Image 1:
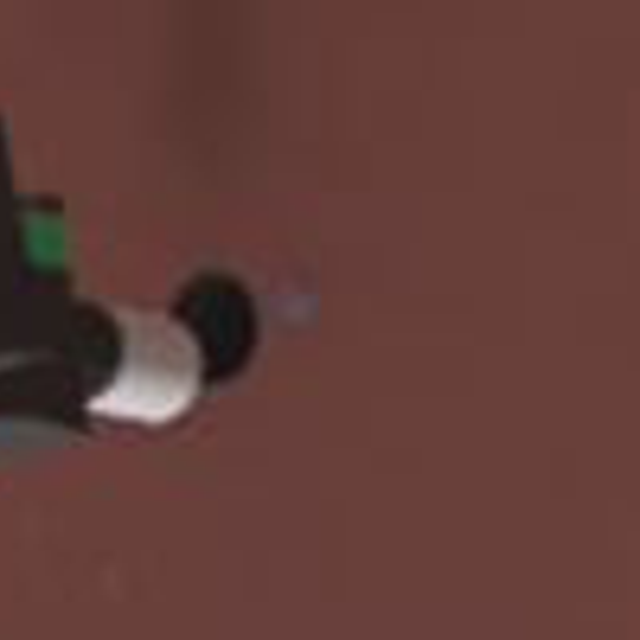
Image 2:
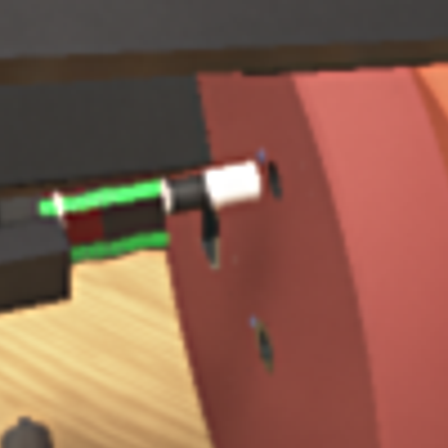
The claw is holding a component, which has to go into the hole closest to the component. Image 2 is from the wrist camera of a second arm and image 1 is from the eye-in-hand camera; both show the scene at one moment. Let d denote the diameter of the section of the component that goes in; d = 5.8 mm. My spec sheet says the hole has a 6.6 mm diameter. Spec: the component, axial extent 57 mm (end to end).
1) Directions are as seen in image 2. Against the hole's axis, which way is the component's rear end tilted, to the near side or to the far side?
Far side
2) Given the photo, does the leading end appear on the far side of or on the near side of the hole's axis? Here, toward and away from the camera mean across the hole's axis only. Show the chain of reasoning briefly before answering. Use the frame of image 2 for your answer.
Image 2: leading end at [255, 180], hole at [274, 180]
Image 1: leading end at [159, 368], hole at [212, 327]
Let g be the gap along the axis, d the offset away from image 2's camera, and s the offset downward in image 2
s ≈ -0.6 mm
In image 2 it looks 3.0 mm out along the axis: 0.96 g + 0.27 d = 3.0
In image 1 it looks 2.4 mm across the axis (down is positive): -0.85 d - 0.53 s = 2.4
Solving: g = 3.8 mm, d = -2.4 mm
Answer: Near side
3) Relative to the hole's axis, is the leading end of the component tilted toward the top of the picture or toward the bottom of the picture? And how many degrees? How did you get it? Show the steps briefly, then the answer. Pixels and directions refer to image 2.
Leading end at [255, 180]
30 mm back along its center line: [75, 215]
If it were straight, that would be at [78, 217]
The difference has a component of 2.6 px toward the top of the picture
At about 6.21 px/mm, that's 2.6 / 6.21 = 0.4 mm
Its rear end leans asin(0.4 / 30) = 1° that way, so its leading end points toward the bottom of the picture
Answer: Down, 1°
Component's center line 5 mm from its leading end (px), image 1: [111, 359]
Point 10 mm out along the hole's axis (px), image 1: [102, 327]
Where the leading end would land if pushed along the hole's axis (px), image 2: [277, 176]
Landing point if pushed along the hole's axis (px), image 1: [200, 368]
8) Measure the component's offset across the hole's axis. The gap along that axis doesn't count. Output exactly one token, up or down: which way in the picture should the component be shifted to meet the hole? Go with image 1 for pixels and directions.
up
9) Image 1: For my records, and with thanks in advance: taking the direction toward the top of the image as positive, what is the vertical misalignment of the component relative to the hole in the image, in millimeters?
-2.4 mm
